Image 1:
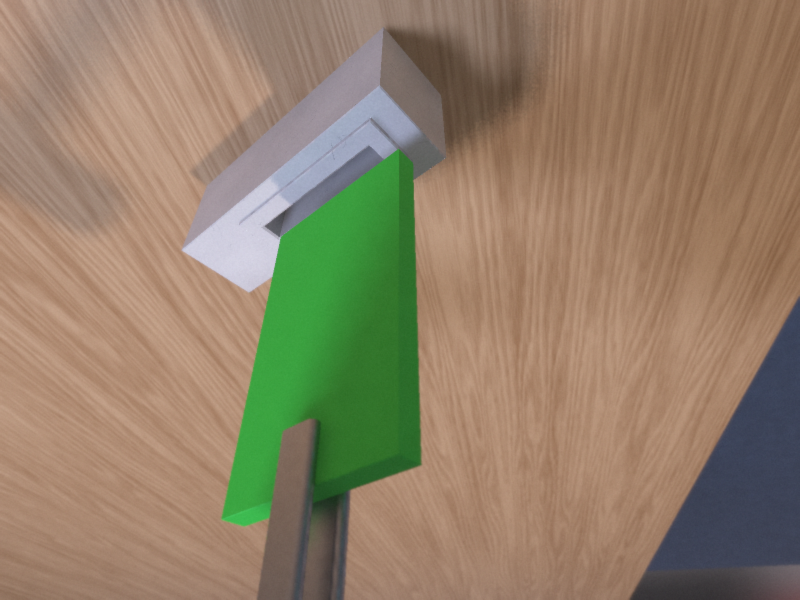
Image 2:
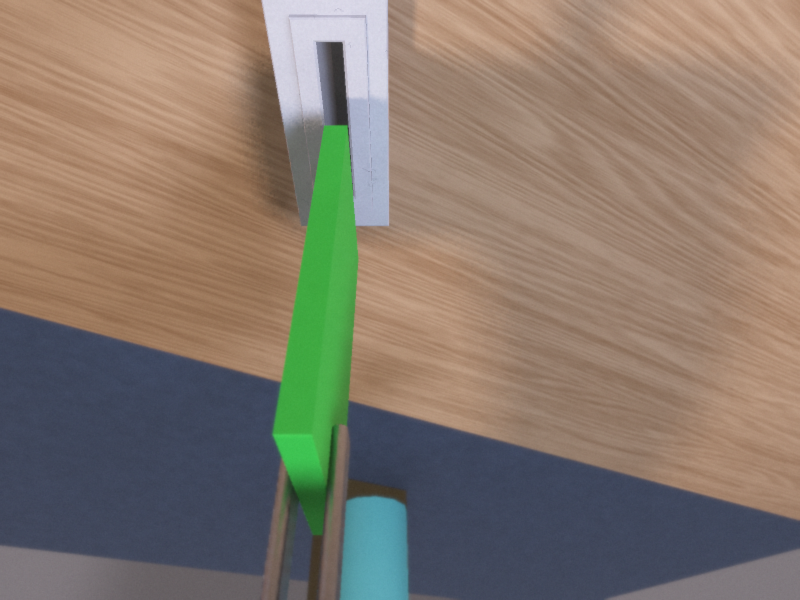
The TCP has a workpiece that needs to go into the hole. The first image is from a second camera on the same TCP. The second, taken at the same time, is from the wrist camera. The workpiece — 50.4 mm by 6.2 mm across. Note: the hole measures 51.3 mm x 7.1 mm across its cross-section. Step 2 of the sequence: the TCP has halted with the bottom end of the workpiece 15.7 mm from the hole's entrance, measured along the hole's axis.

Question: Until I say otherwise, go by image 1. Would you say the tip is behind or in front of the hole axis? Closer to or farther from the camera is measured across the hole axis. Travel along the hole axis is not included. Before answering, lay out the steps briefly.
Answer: Image 1: tip at (342, 201), hole at (320, 196)
Image 2: tip at (343, 200), hole at (336, 129)
Let g be the gap along the axis, d the offset away from image 1's camera, and s the offset to the right in image 1
s ≈ 7.1 mm
In image 1 it looks 0.3 mm out along the axis: 0.63 g + 0.78 d - 0.02 s = 0.3
In image 2 it looks 19.7 mm out along the axis: 0.54 g - 0.56 d + 0.63 s = 19.7
Solving: g = 15.7 mm, d = -12.1 mm
Answer: in front

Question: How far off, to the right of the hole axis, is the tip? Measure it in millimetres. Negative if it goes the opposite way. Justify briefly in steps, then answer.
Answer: Tip at (342, 201), hole at (320, 196)
Gap along the axis ≈ 15.7 mm
Pushed straight in, it lands at (346, 170)
Its miss has a component of 21.7 px to the right
Scale that way ≈ 3.08 px/mm
Offset = 21.7 / 3.08 = 7.0 mm
Answer: +7.0

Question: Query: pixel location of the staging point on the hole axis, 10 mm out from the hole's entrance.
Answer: (317, 216)

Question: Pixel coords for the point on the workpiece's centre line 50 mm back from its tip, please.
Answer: (328, 335)

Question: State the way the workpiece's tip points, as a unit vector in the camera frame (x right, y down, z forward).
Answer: [0.00, -0.76, 0.65]

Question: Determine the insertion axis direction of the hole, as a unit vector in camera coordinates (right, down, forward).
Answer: [0.01, -0.75, 0.66]

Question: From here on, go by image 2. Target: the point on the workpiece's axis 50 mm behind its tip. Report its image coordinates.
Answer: (329, 333)

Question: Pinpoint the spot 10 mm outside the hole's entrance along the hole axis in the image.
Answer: (334, 149)

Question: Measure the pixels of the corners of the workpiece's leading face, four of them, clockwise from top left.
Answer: (324, 125), (347, 125), (358, 258), (340, 258)

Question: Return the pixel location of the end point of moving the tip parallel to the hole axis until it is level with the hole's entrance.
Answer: (346, 168)
